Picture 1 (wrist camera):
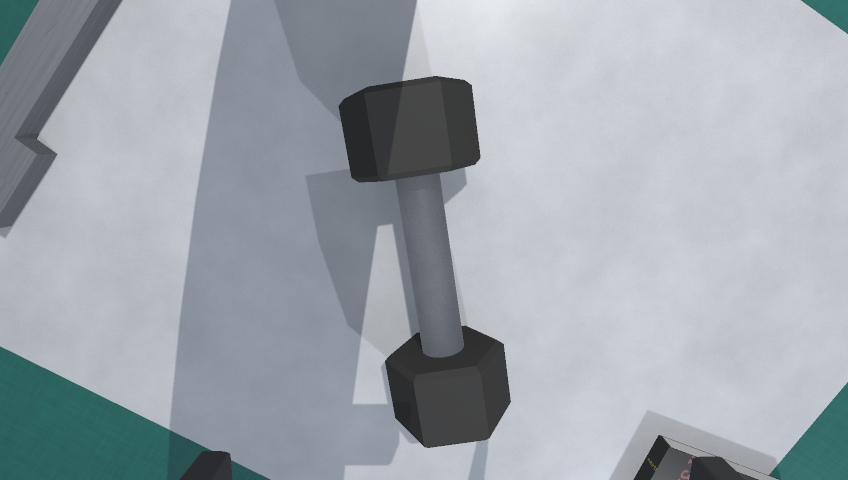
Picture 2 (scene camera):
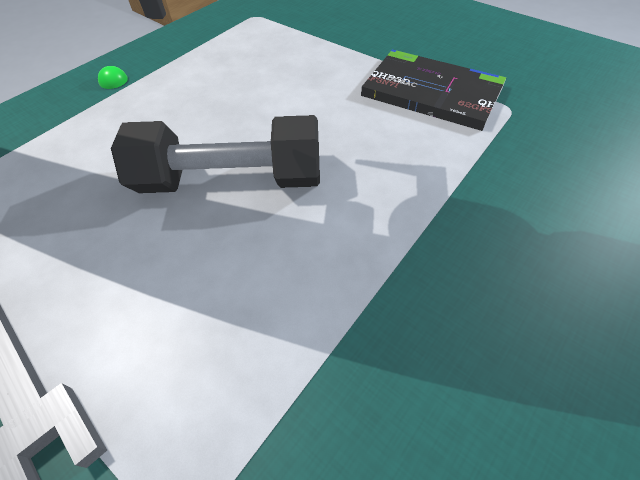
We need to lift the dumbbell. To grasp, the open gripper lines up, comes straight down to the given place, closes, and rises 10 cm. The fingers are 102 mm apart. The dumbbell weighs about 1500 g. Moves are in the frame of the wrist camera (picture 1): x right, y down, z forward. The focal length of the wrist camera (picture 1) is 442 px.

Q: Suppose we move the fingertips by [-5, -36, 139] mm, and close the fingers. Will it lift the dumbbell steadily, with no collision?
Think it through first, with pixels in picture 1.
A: Open fingertips: [334, 267] and [524, 270]
Their height above the table: 37 mm
Way in: clear.
The fingers overlap it by 5 mm from their tips.
They meet a corner or a slope.
That's too steep for friction to hold.
Answer: No
